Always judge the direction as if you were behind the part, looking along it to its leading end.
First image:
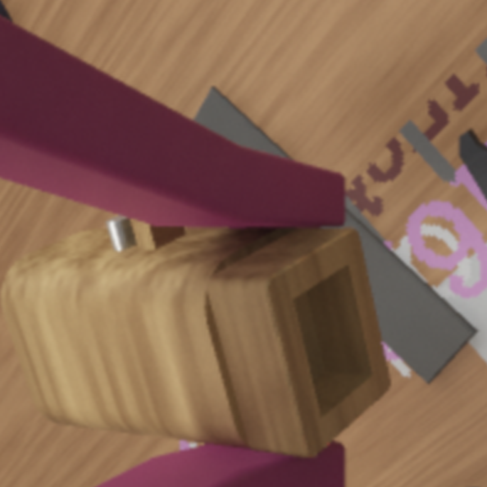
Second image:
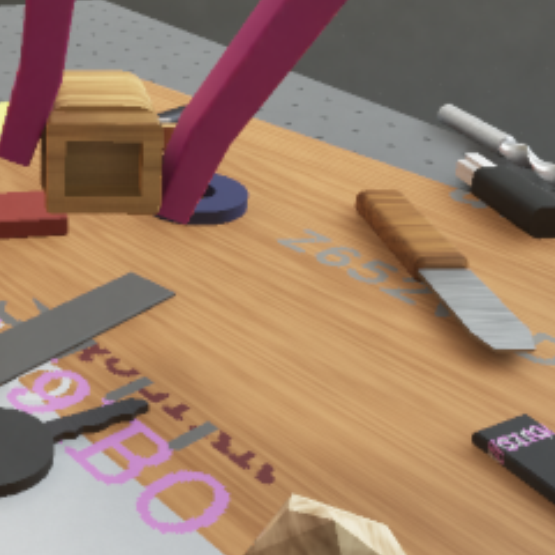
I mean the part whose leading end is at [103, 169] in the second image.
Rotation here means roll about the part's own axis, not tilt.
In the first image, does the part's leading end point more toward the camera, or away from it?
toward
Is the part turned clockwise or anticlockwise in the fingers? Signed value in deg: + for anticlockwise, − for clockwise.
-20.3
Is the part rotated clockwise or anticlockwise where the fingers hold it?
clockwise
